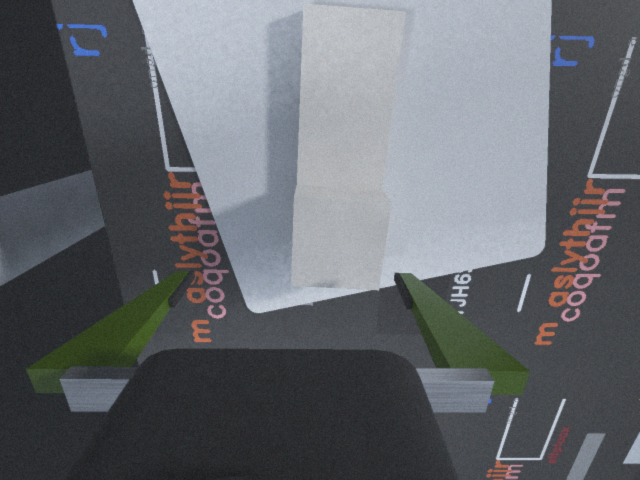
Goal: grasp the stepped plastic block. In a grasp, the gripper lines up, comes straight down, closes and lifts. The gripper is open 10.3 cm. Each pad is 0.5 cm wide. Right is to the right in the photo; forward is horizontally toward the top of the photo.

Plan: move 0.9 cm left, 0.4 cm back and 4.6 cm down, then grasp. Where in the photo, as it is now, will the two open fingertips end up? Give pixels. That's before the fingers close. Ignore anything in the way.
(206, 246) and (364, 247)

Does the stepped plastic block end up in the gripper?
No
